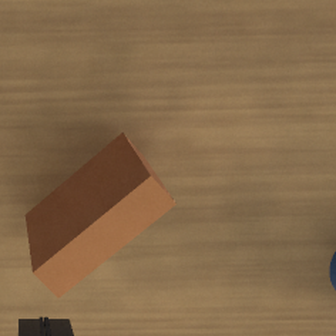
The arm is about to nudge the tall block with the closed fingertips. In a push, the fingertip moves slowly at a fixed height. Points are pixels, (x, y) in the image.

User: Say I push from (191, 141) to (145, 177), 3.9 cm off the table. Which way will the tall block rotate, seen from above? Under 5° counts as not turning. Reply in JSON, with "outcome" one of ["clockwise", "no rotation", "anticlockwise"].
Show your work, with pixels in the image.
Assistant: In the image, it goes mostly left.
The center of mass is at (92, 210). Projected to the push's height, it's at (94, 216).
The push's line passes through the center of mass.
Pushing left, through the center of mass, slides it with almost no turn.
Answer: {"outcome": "no rotation"}
